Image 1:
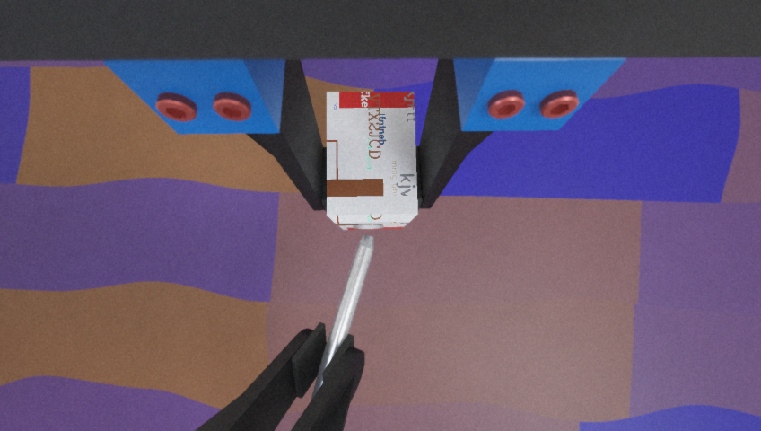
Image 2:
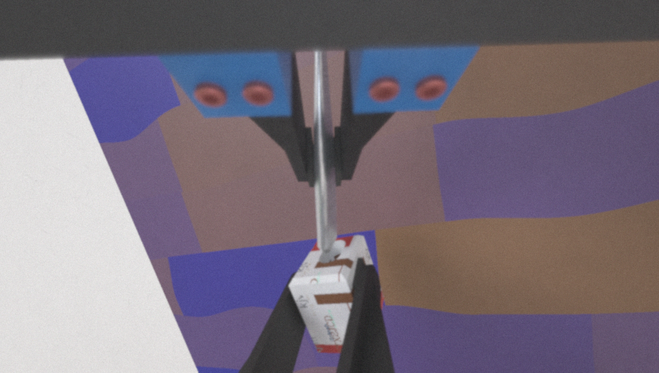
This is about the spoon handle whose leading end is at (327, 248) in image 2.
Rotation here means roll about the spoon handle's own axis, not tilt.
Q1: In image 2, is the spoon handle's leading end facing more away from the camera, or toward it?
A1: away
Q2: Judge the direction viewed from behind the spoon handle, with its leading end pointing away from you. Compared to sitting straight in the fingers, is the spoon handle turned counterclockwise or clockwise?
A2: clockwise
